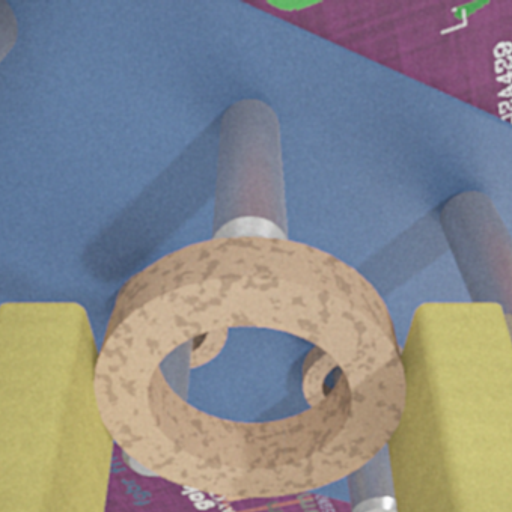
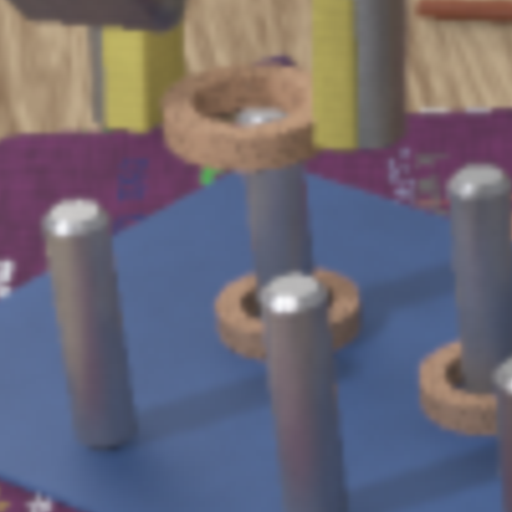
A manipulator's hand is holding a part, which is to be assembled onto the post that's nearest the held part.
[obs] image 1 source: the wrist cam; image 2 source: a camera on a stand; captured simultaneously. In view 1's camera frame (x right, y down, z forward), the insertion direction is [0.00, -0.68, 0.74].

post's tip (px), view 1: (249, 257)
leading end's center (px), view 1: (250, 359)
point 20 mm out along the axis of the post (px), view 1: (249, 331)
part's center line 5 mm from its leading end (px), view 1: (249, 390)
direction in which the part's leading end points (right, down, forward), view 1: [0.02, -0.68, 0.74]
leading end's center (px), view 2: (251, 133)
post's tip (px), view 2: (292, 286)
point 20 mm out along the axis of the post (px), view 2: (283, 197)
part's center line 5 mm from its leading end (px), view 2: (249, 110)
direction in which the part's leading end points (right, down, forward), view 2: [-0.04, 0.84, 0.54]
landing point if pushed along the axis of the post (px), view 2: (271, 315)
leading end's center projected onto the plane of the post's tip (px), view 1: (250, 190)
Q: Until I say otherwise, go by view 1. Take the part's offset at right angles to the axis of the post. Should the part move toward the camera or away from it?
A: away
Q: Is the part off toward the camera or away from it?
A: toward
